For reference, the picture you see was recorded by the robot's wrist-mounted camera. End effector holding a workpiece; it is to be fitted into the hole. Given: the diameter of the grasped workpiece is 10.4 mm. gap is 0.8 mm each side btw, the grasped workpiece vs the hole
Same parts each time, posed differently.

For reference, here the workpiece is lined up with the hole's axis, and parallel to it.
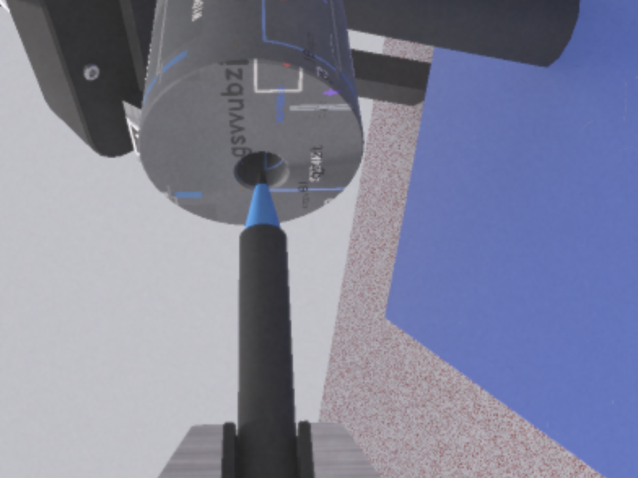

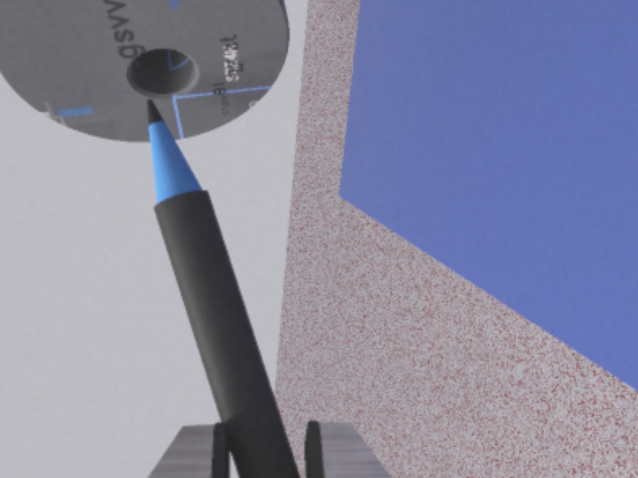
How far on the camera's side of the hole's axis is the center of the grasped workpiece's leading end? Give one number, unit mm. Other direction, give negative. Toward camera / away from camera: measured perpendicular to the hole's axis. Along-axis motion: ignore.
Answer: -1.9
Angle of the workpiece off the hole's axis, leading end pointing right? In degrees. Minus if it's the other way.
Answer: -12
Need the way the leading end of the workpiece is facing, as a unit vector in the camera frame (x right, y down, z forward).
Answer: [-0.31, -0.95, 0.06]

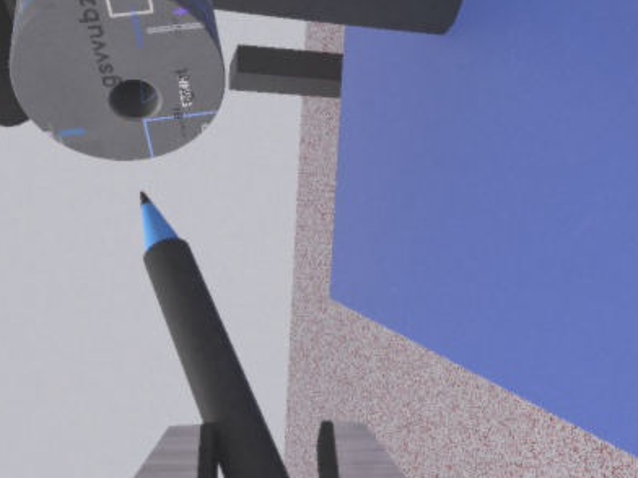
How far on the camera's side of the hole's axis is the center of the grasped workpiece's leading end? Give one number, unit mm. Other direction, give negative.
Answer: -4.3
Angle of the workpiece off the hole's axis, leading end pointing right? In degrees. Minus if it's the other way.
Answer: -13
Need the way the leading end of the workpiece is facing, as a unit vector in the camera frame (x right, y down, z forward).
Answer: [-0.38, -0.76, 0.53]

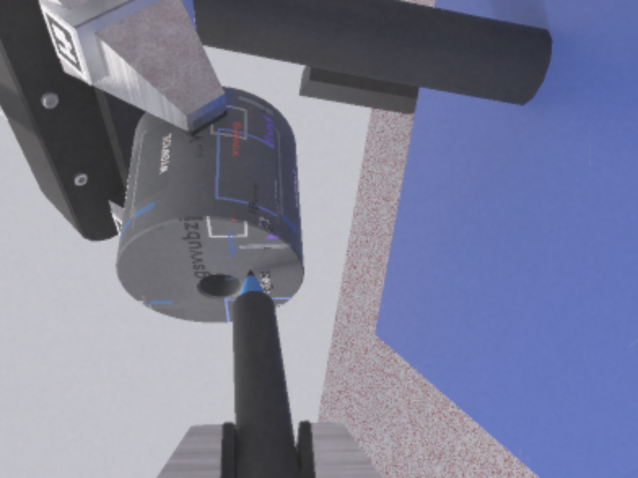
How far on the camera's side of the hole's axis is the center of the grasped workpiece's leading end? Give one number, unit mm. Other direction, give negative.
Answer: 8.4
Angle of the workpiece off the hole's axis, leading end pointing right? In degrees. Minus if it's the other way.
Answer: -1
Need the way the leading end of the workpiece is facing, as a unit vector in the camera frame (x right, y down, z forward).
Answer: [-0.06, -0.48, 0.88]

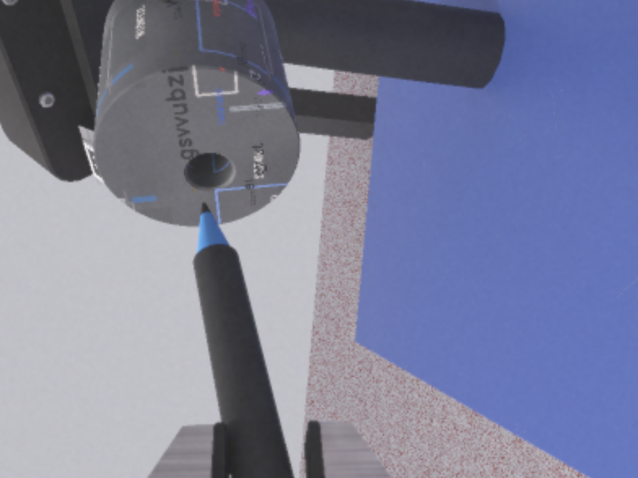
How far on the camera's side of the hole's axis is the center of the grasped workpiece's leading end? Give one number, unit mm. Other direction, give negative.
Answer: -0.2
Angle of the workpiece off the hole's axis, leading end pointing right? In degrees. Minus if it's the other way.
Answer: -6
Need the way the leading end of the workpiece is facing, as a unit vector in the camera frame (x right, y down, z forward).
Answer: [-0.20, -0.74, 0.65]

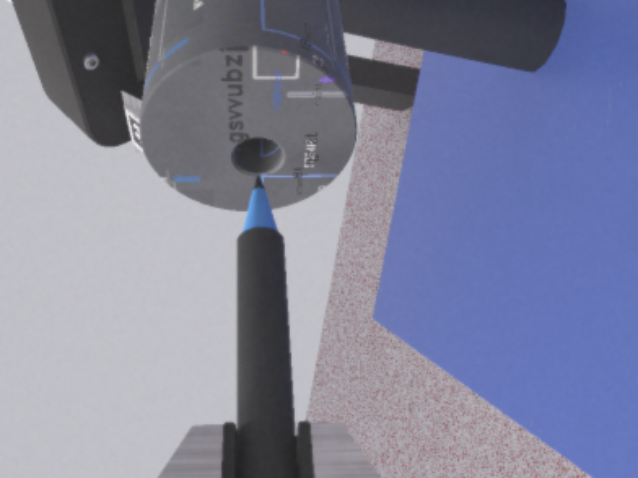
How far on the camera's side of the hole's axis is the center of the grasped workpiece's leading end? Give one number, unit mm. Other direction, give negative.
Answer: 0.1
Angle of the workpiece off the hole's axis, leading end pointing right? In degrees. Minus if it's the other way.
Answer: 0
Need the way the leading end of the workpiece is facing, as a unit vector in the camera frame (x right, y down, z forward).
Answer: [-0.02, -0.82, 0.57]

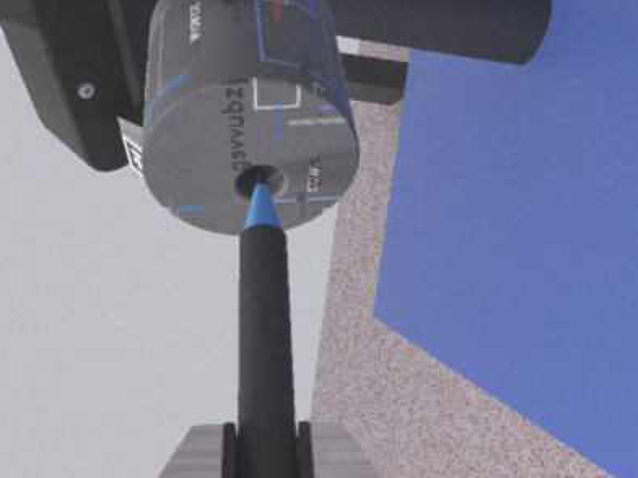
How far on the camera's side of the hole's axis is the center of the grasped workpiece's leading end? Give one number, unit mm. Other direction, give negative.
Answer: 4.9
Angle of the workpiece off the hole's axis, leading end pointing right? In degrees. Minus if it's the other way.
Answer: 3
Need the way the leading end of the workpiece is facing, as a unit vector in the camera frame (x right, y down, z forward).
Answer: [-0.01, -0.84, 0.55]
